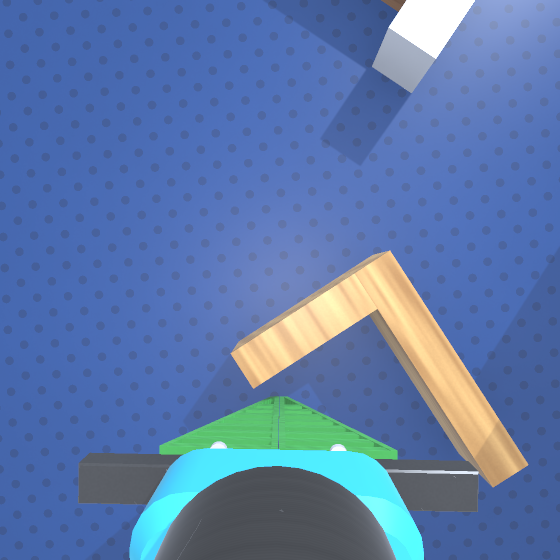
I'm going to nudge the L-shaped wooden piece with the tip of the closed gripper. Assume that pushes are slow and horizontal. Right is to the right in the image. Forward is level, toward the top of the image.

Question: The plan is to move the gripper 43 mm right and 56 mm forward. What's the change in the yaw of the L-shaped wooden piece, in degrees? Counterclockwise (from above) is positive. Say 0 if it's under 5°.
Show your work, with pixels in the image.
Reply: The push goes from (279, 408) to (373, 285).
In the image, it goes mostly up.
The center of mass is at (381, 348). Projected to the push's height, it's at (376, 344).
The push's line passes left of the center of mass.
Pushing up, left of the center of mass, turns it clockwise.
Answer: -32
